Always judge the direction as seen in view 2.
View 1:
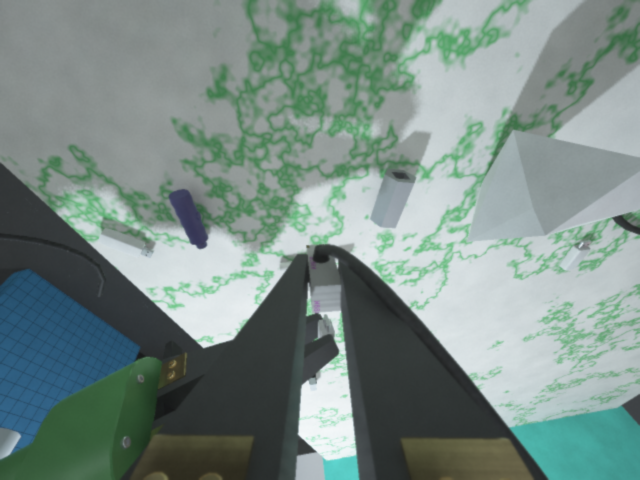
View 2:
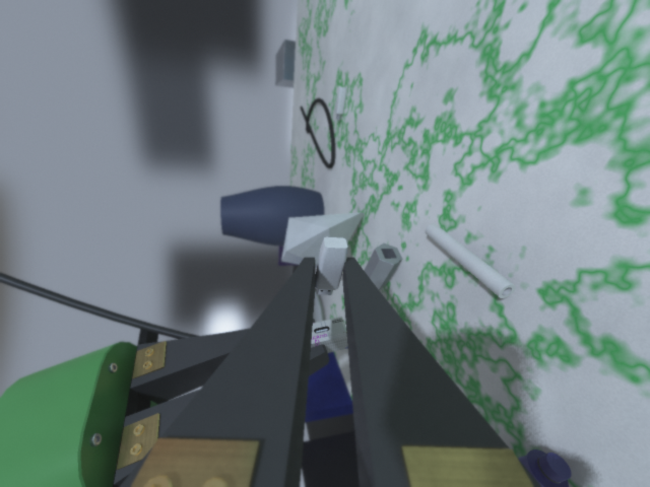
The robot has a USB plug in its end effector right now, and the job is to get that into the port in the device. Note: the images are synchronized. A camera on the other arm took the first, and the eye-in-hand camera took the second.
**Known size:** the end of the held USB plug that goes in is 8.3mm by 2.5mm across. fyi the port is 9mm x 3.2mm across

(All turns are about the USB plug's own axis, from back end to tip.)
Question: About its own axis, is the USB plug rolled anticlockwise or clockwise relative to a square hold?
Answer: anticlockwise

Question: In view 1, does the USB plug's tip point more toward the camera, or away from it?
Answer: toward

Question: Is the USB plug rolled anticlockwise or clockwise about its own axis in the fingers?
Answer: anticlockwise
